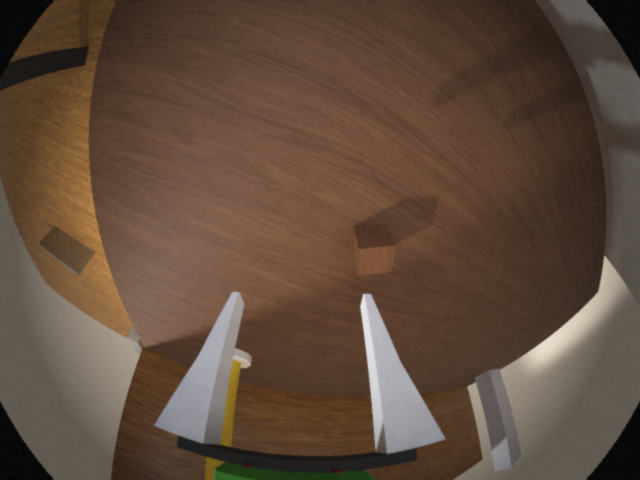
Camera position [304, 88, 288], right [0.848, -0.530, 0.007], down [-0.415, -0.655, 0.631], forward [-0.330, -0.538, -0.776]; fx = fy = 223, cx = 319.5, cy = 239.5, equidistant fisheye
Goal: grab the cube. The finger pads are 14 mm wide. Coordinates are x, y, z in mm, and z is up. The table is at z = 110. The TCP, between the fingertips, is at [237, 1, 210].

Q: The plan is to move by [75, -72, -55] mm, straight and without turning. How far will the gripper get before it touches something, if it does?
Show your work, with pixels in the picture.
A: Path of the gripper's tip: [300, 300] to [420, 259]
Height above the table: 100 mm to 46 mm
Nothing is in the way.
Answer: All the way
